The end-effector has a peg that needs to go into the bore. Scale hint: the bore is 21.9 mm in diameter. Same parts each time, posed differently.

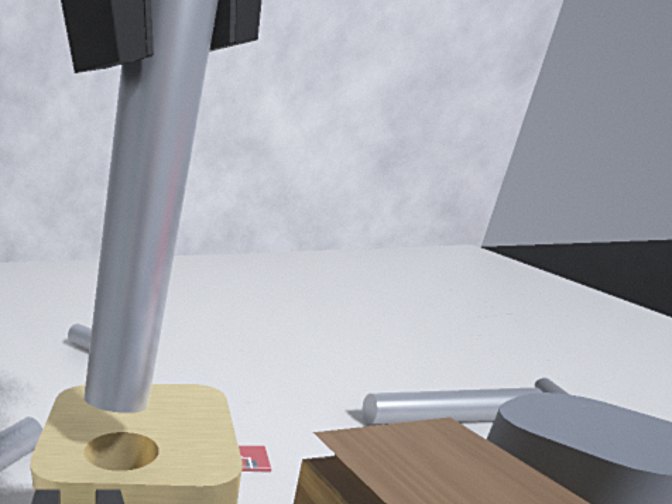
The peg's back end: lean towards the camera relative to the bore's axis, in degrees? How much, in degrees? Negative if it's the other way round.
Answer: -7.3
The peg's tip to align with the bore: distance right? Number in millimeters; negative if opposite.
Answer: 1.1
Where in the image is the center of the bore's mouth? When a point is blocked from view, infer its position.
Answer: (121, 450)

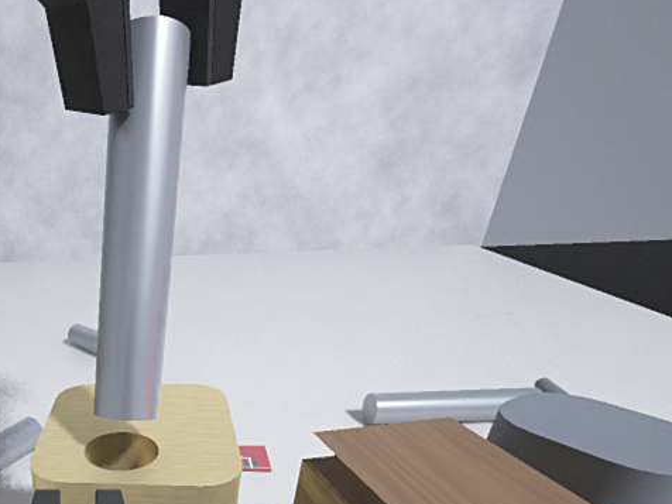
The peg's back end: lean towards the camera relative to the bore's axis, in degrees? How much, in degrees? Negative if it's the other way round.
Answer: -18.1
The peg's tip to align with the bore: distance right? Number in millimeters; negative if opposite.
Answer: -1.6
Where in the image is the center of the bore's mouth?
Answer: (121, 450)

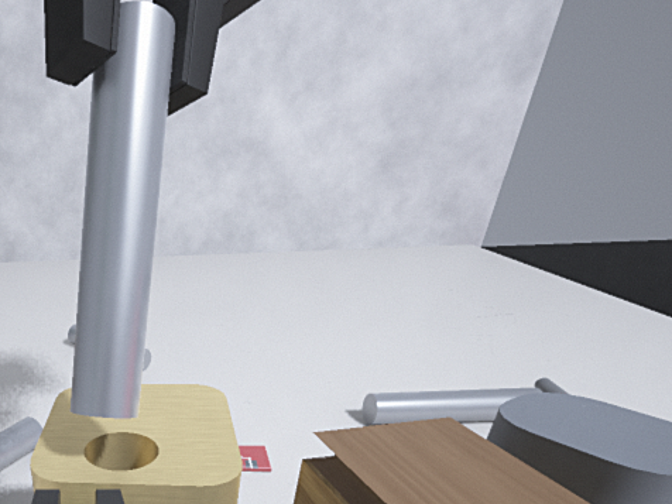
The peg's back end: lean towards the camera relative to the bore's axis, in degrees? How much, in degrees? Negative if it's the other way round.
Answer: -20.7
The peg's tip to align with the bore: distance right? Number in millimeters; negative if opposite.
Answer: 4.5
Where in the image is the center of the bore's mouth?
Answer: (121, 450)

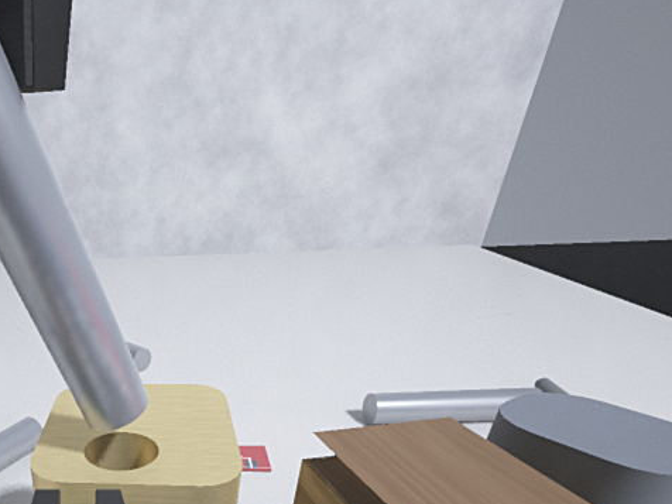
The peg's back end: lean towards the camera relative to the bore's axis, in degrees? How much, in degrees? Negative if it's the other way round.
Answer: 8.3
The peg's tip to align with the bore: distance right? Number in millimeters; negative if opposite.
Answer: 0.8
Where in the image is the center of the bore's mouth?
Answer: (121, 450)

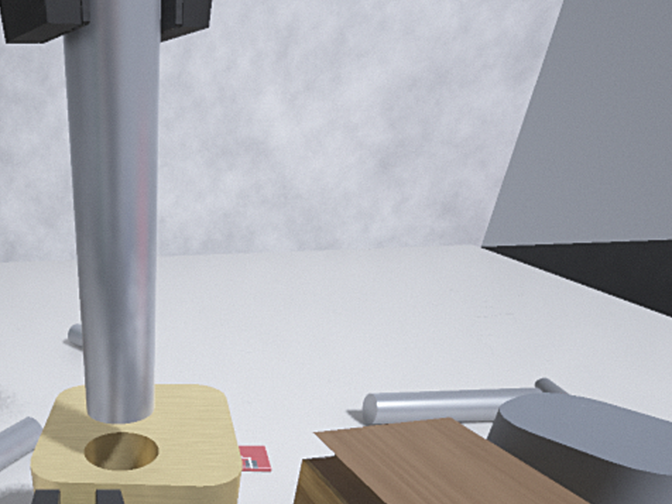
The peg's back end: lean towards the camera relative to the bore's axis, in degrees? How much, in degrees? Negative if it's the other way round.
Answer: 0.0
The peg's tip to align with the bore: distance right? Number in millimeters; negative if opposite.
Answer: 0.0
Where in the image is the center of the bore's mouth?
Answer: (121, 450)
